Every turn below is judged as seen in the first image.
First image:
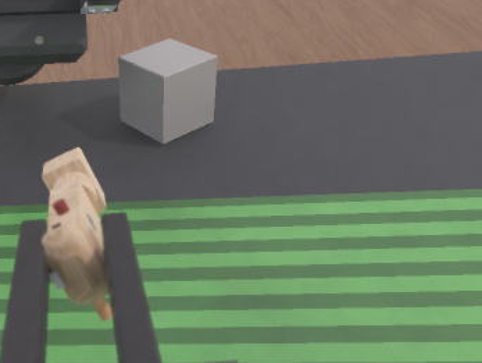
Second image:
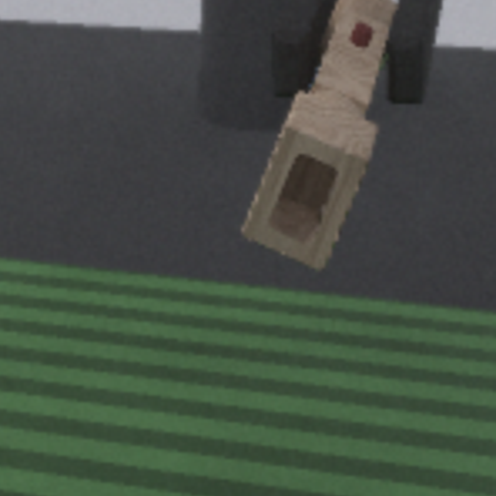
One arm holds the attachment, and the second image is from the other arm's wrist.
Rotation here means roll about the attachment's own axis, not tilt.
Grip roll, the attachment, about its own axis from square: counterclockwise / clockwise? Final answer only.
Counterclockwise
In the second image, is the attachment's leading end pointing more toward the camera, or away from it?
Toward
